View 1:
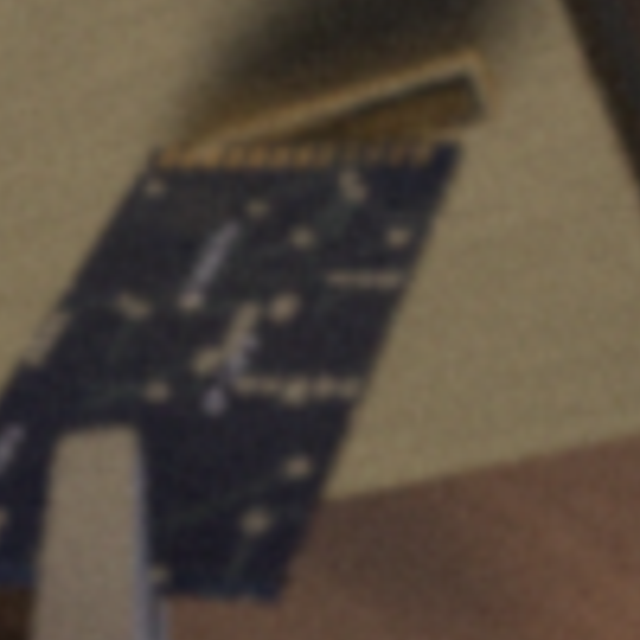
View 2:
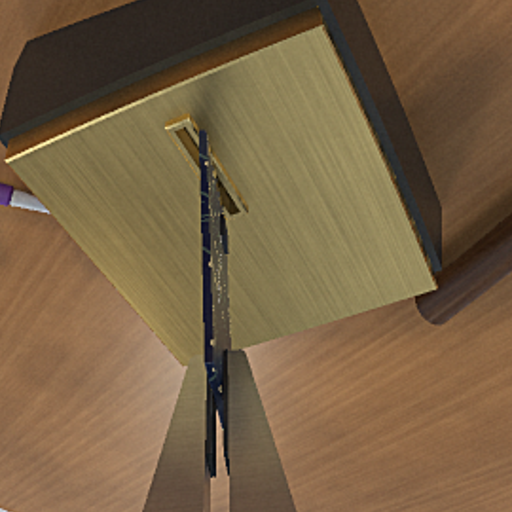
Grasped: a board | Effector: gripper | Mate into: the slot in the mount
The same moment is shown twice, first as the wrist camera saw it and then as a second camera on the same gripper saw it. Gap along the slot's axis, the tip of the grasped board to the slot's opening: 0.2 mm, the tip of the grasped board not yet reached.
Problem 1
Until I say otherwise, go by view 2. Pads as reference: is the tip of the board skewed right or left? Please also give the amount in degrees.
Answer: 2° right

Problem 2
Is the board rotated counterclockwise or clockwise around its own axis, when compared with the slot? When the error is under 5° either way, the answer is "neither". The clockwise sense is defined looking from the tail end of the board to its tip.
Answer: Clockwise

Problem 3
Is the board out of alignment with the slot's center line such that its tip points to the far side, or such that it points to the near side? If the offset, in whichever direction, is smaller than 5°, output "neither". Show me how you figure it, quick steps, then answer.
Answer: Tip at (212,176)
50 mm back along its center line: (219,357)
If it were straight, that would be at (219,357)
The difference has a component of 0.0 px to the near side
At about 3.26 px/mm, that's 0.0 / 3.26 = 0.0 mm
Its tail end leans asin(0.0 / 50) = 0° that way
Answer: neither

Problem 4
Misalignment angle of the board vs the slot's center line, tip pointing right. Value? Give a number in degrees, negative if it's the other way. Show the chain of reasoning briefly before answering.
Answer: Tip at (212,176)
50 mm back along its center line: (219,357)
If it were straight, that would be at (219,357)
The difference has a component of 0.0 px left
At about 5.46 px/mm, that's 0.0 / 5.46 = 0.0 mm
Its tail end leans asin(0.0 / 50) = 0° that way
Answer: 0
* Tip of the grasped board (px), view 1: (304,152)
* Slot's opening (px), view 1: (313,144)
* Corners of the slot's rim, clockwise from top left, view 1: (165,175), (461,82), (474,110), (178,200)
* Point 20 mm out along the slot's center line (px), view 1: (252,261)
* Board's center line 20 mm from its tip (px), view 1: (243,269)
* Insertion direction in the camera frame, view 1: [0.39, -0.54, 0.75]
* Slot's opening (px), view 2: (209,173)
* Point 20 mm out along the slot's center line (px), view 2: (211,237)
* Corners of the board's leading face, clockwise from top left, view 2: (198,129), (206,128), (225,218), (218,219)
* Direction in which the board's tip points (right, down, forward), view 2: [0.04, -0.78, 0.63]
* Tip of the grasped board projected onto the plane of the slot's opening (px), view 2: (212,175)
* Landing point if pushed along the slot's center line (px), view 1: (305,151)

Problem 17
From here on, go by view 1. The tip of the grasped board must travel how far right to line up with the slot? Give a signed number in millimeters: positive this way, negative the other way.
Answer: +0.4
